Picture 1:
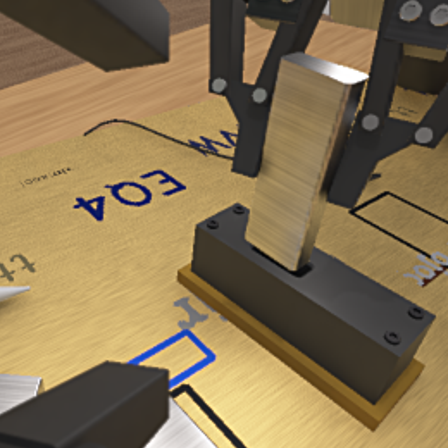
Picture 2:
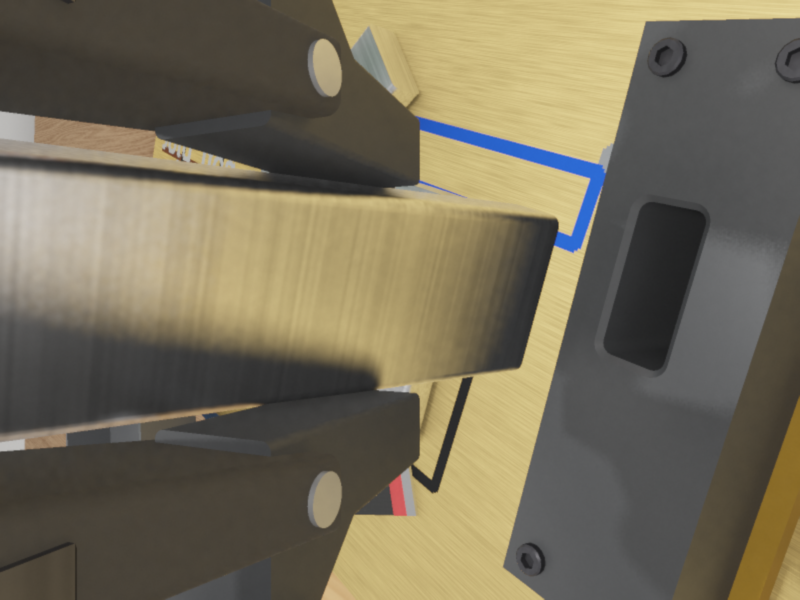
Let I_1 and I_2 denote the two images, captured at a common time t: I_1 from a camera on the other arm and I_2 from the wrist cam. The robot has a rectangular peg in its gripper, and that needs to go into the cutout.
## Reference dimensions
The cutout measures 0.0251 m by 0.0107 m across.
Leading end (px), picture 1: [275, 248]
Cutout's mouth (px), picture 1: [281, 256]
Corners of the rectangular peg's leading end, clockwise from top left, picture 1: [242, 237], [260, 227], [310, 260], [293, 272]
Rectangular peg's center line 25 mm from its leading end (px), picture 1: [289, 195]
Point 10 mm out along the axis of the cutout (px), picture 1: [286, 237]
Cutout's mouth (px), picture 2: [648, 286]
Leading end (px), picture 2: [513, 287]
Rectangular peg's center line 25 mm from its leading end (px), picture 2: [391, 288]
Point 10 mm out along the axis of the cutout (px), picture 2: [614, 285]
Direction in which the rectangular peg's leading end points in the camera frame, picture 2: [0.75, -0.02, 0.66]
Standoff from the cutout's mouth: 14.3 mm
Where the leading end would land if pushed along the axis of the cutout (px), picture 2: [565, 288]
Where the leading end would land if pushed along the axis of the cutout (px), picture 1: [269, 276]
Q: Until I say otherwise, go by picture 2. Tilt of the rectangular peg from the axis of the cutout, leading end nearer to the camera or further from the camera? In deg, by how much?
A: 1° nearer
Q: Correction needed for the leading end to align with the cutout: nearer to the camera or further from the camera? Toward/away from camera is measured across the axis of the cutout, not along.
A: Nearer
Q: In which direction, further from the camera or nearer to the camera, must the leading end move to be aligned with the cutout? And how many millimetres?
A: 14.7 mm nearer
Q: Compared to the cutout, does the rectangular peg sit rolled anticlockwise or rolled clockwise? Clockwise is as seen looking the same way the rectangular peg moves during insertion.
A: Clockwise
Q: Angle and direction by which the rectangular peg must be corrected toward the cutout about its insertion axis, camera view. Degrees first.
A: 2° counterclockwise
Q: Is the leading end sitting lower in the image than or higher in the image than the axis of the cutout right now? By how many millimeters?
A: 0.7 mm lower
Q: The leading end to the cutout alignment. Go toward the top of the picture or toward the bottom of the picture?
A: Up
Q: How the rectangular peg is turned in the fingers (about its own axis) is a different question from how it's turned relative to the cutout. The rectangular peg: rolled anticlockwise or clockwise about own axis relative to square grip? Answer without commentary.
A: Clockwise
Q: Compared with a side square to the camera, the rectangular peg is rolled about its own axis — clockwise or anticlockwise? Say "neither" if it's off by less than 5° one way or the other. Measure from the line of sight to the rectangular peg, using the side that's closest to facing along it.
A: Clockwise
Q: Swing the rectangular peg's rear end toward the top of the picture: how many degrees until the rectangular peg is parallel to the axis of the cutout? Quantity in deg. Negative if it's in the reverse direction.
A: 1
